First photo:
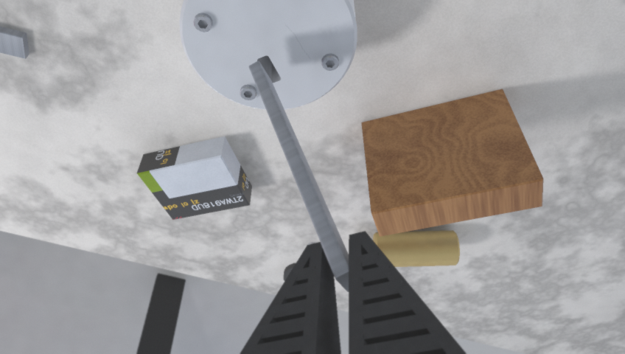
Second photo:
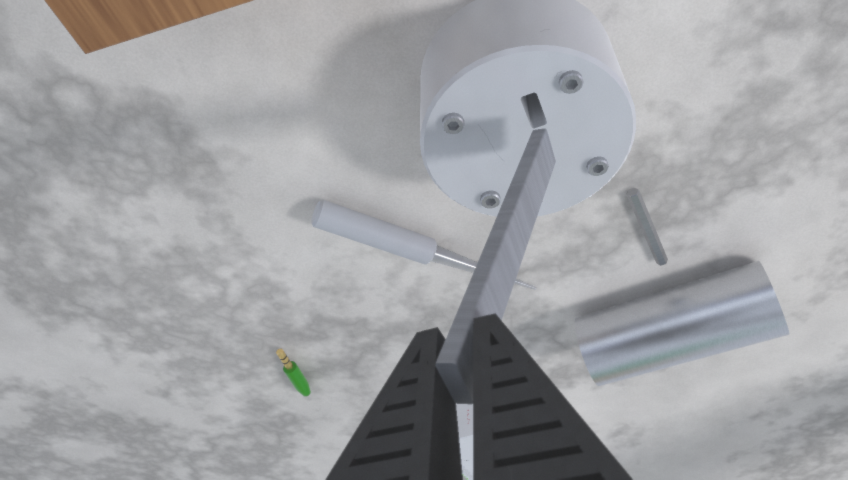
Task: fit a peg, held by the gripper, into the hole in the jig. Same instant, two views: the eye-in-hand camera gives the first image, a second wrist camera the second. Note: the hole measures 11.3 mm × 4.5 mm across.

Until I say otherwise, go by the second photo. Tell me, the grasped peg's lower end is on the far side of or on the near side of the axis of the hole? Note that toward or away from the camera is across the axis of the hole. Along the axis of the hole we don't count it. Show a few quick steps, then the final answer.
The second photo: tip at (544, 146), hole at (533, 110)
The first photo: tip at (260, 74), hole at (269, 69)
Let g be the gap along the axis, d the offset away from the second photo's camera, and s the offset to the right in the second photo
s ≈ 0.7 mm
In the second photo it looks 9.8 mm out along the axis: 0.59 g + 0.81 d = 9.8
In the first photo it looks 1.8 mm out along the axis: 0.56 g - 0.75 d + 0.35 s = 1.8
Solving: g = 9.6 mm, d = 5.1 mm
So: far side
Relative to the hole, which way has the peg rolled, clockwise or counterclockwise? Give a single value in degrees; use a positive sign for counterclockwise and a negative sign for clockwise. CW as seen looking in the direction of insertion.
-1
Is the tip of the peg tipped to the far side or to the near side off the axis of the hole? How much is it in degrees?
far side, 10°
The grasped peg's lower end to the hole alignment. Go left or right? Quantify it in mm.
left, 0.7 mm
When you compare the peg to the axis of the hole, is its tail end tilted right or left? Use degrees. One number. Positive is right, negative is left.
-17
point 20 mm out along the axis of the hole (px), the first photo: (265, 104)
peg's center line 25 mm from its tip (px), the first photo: (281, 124)
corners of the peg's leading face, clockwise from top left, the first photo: (247, 66), (258, 60), (272, 81), (261, 87)
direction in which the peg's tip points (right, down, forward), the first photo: [-0.33, -0.74, 0.59]
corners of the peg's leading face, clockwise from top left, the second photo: (531, 130), (546, 127), (556, 163), (541, 165)
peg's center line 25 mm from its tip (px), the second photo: (523, 201)
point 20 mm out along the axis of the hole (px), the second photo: (543, 158)
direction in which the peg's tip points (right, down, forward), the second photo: [0.33, -0.62, 0.72]
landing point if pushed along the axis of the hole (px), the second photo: (539, 125)
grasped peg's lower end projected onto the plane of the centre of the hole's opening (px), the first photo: (262, 58)
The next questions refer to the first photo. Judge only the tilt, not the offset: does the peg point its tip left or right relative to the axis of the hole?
left
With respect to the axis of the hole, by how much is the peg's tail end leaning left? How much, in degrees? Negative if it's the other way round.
-20
